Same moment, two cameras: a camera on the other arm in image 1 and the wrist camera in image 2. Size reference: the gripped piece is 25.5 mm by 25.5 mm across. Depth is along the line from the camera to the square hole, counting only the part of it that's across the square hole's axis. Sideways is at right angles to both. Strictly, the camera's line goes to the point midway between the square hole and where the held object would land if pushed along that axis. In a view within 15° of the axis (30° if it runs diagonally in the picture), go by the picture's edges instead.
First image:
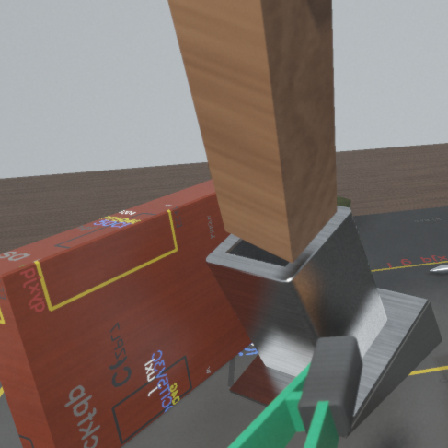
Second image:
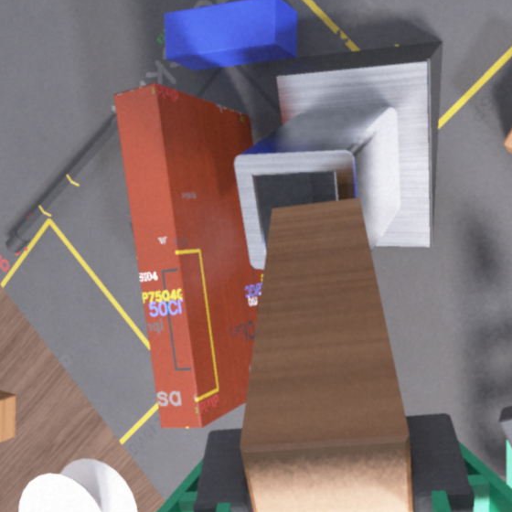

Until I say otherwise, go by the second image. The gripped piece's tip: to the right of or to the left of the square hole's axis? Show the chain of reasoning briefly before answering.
Leading end at (319, 242), square hole at (297, 215)
Gap along the axis ≈ 10.6 mm
Pushed straight in, it lands at (330, 229)
Its miss has a component of 33.9 px to the right
Scale that way ≈ 3.05 px/mm
Offset = 33.9 / 3.05 = 11.1 mm
=> right

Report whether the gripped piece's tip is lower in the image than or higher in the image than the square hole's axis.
lower

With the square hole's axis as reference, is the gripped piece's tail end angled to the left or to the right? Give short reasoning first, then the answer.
Leading end at (319, 242)
50 mm back along its center line: (323, 326)
If it were straight, that would be at (255, 322)
The difference has a component of 65.6 px to the right
At about 4.03 px/mm, that's 65.6 / 4.03 = 16.3 mm
Its tail end leans asin(16.3 / 50) = 19° that way, so its leading end points to the left
=> right
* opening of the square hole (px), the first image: (278, 234)
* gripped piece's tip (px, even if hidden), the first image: (282, 222)
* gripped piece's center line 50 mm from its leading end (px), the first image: (265, 89)
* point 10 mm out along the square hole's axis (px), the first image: (268, 211)
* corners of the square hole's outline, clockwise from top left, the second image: (253, 175), (333, 173), (340, 254), (265, 252)
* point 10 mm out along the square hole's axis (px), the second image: (286, 226)
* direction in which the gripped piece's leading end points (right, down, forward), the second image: [0.08, -0.51, 0.85]
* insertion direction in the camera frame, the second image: [0.40, -0.50, 0.77]
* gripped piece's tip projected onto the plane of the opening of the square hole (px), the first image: (293, 247)

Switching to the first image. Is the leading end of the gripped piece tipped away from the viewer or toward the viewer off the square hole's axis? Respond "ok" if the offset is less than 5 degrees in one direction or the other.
away

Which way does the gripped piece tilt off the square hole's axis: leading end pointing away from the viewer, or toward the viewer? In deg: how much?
away, 16 degrees
